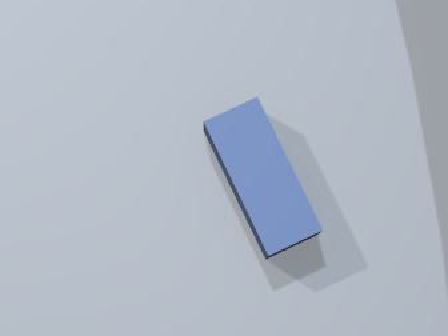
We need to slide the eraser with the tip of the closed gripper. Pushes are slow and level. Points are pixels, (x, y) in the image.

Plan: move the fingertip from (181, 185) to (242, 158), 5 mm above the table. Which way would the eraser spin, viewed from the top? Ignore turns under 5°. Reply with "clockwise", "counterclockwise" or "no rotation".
clockwise
